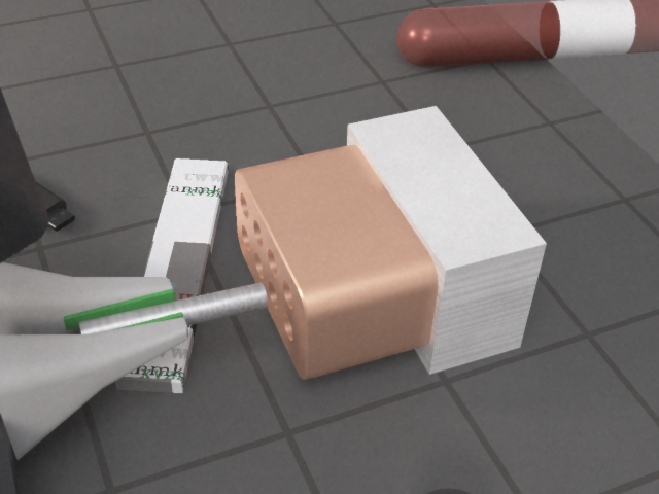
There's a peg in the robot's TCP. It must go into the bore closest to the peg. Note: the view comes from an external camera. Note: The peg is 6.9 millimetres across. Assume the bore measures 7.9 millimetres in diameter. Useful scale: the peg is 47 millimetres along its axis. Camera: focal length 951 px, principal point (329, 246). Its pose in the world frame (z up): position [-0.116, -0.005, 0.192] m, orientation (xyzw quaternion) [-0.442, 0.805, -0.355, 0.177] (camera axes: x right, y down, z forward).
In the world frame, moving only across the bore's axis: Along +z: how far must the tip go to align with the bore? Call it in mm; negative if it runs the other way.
0.3

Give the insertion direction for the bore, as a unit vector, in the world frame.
[-0.20, -0.98, 0.00]
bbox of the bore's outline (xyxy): [283, 280, 293, 309]
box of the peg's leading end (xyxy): [260, 282, 267, 307]
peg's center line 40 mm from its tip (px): (110, 328)

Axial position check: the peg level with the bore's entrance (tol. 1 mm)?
no

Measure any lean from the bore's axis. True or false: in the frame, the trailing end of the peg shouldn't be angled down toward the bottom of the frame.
False

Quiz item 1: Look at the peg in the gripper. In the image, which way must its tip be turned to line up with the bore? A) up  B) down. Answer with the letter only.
A
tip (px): (263, 295)
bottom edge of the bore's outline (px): (291, 309)
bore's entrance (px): (288, 294)

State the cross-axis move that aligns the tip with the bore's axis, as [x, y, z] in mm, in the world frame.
[-2.2, 0.5, 0.3]
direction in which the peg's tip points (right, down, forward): [0.94, -0.20, 0.28]
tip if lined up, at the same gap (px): (266, 300)
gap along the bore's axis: 5.9 mm

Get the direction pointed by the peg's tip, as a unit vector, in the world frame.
[-0.23, -0.97, -0.02]

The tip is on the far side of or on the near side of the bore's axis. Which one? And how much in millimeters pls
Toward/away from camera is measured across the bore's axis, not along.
far side, 1.7 mm
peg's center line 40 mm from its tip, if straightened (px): (111, 334)
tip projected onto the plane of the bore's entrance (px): (285, 289)
